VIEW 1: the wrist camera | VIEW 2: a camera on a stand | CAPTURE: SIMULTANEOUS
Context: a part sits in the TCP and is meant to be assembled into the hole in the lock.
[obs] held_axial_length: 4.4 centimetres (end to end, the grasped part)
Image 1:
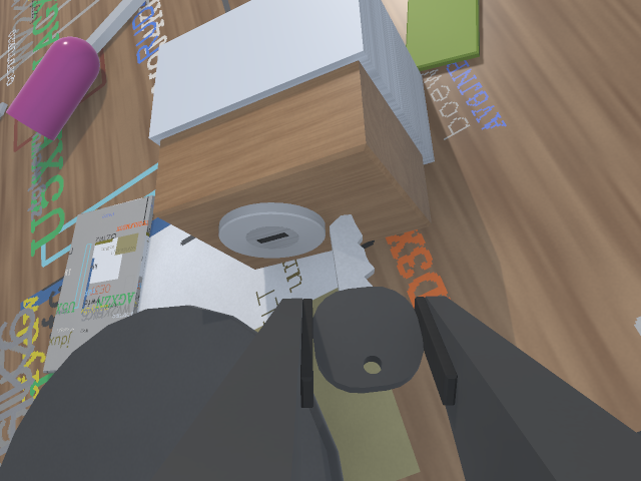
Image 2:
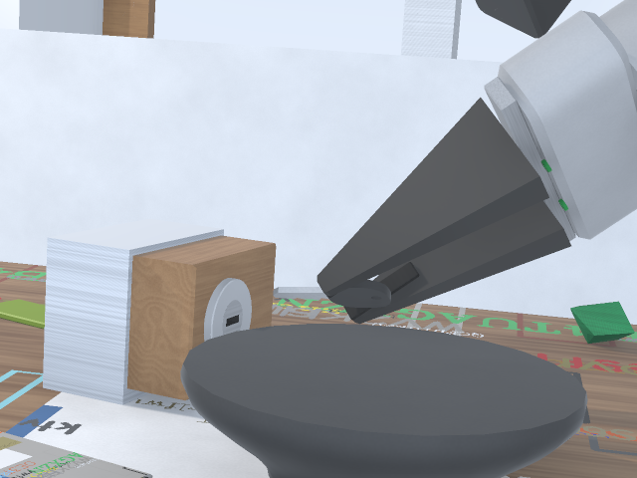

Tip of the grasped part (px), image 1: (345, 217)
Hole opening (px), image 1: (272, 238)
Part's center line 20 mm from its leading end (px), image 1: (357, 286)
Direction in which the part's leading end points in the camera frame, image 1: [-0.11, -0.82, 0.57]
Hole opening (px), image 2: (232, 320)
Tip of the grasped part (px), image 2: (274, 293)
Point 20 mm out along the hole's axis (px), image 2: (282, 329)
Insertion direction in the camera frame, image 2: [-0.91, -0.12, 0.40]
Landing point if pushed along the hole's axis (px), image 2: (266, 292)
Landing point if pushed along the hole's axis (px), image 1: (345, 205)
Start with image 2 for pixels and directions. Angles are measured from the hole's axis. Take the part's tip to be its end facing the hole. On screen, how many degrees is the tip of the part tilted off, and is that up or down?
9°, down
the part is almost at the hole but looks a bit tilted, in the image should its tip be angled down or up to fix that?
its tip should be angled up.
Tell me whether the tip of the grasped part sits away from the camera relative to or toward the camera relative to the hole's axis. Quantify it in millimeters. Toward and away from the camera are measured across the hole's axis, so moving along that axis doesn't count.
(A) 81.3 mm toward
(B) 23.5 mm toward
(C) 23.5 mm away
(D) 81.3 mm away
C
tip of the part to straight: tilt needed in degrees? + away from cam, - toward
+7°
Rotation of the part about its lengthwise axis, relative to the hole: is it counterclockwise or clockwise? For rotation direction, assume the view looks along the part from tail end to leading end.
Clockwise
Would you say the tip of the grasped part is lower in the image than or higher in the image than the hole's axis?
Higher
